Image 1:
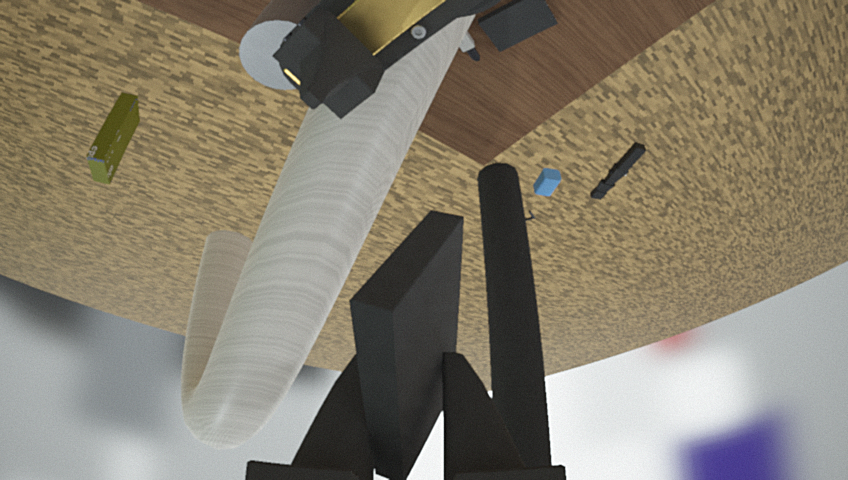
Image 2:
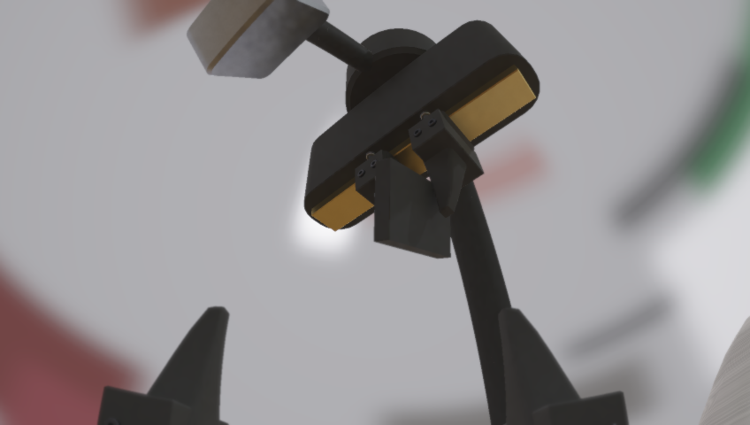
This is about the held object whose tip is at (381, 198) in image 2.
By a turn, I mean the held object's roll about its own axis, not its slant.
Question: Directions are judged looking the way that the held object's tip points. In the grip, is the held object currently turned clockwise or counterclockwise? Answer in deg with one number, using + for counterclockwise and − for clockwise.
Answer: 23

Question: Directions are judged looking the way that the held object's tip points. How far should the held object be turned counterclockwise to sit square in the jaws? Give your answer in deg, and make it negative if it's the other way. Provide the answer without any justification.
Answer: -23

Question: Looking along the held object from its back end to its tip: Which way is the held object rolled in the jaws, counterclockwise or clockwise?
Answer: Counterclockwise
